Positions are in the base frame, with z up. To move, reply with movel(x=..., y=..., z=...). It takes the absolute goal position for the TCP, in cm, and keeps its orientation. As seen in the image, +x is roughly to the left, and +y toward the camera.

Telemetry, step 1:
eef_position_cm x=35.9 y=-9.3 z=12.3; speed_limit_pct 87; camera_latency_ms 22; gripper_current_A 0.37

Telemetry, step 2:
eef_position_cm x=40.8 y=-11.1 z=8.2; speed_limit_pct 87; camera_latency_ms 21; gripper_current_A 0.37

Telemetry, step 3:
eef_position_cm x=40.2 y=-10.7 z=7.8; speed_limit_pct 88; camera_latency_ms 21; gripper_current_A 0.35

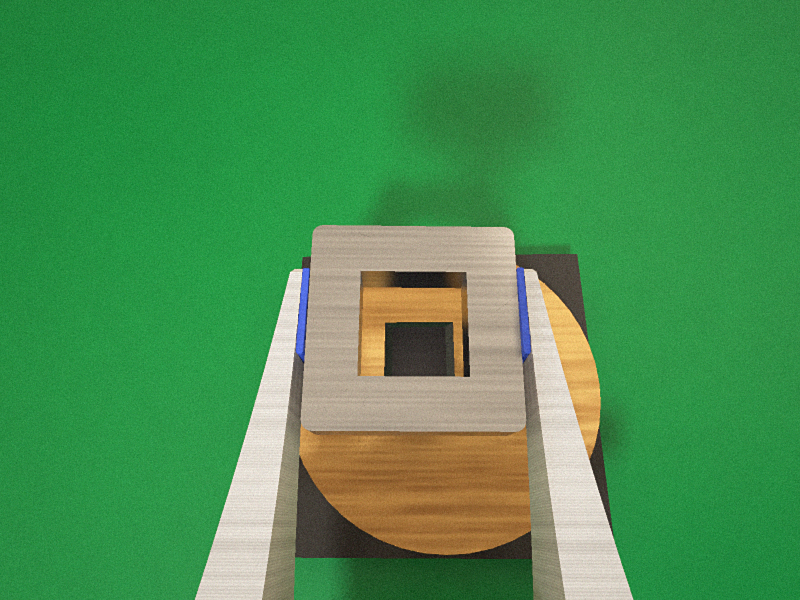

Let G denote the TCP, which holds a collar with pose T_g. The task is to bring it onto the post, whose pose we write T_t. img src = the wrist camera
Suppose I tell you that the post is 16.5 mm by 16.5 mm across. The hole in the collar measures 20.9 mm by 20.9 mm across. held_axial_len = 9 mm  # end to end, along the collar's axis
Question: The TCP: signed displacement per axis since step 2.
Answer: x=-0.6 y=0.4 z=-0.4
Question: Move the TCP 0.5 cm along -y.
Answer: movel(x=40.2, y=-11.2, z=7.8)
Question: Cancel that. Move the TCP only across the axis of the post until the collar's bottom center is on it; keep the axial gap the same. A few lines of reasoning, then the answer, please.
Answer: Now at x=40.2 y=-10.7 z=7.8
Move by x=-0.1 y=0.0 z=0.0
x: 40.2 - 0.1 = 40.1
y: -10.7 + 0.0 = -10.7
z: 7.8 + 0.0 = 7.8
Answer: movel(x=40.1, y=-10.7, z=7.8)
